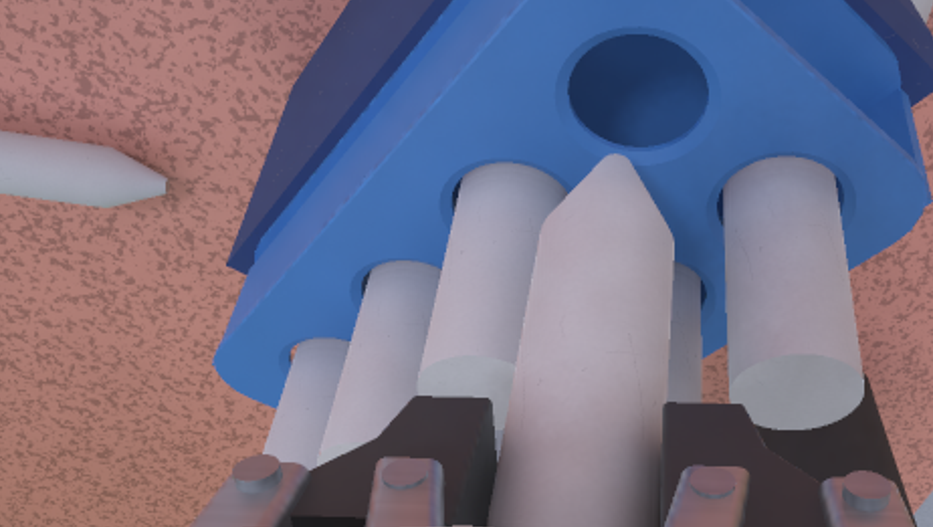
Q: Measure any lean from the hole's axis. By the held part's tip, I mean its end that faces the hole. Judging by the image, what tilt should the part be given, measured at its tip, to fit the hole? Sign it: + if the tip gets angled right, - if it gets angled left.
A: -2°

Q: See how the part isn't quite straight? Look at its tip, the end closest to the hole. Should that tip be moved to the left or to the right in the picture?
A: Left

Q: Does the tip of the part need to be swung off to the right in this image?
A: No.

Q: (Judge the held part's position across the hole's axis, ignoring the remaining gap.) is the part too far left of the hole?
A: yes

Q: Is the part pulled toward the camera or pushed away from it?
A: pushed
